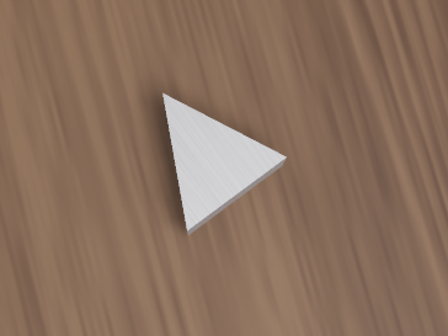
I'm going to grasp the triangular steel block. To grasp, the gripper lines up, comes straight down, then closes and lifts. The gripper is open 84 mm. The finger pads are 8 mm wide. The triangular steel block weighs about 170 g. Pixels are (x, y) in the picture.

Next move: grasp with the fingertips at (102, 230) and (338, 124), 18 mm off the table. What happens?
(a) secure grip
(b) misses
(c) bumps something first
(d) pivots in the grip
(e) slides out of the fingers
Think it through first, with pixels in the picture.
Way in: clear.
The fingers overlap it by 10 mm from their tips.
Width at the pads: 36 mm
Once gripped, the pads press on it about 10° from head-on.
Weight: about 170 g
Center of mass: (211, 164), 7 mm horizontally from the middle of where it's gripped
The pads can hold that.
Answer: a
